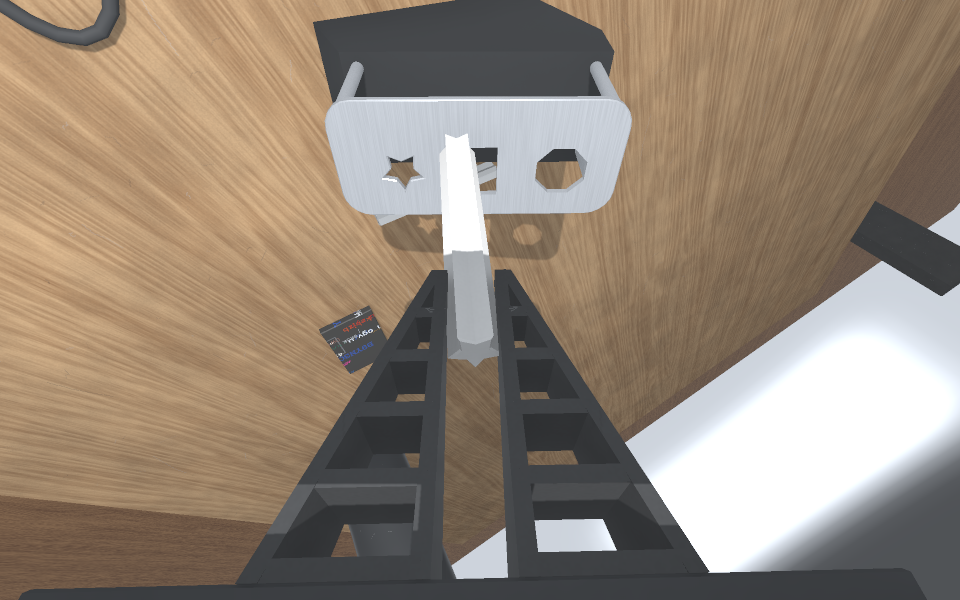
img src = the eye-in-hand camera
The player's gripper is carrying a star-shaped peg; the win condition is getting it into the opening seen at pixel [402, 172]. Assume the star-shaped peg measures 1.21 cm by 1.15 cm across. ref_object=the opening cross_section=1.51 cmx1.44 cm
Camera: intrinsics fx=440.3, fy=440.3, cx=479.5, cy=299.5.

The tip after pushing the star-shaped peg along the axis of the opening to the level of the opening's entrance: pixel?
(457, 134)

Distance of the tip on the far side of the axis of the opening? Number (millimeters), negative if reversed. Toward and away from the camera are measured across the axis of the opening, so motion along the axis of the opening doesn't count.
-18.4

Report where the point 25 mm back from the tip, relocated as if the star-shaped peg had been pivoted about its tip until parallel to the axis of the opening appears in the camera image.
(455, 190)

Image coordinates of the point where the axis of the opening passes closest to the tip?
(400, 185)

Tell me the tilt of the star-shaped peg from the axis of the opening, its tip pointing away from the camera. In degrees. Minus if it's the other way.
1

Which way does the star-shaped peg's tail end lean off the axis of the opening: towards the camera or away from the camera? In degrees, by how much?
Towards, 1 degree

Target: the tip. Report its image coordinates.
(456, 147)

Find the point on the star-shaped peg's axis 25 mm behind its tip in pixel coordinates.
(460, 190)

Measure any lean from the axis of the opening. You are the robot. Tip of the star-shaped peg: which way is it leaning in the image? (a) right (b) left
b

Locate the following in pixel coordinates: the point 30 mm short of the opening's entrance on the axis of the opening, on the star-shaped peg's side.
(393, 223)

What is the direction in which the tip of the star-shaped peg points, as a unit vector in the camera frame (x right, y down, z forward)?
[-0.08, -0.75, 0.66]
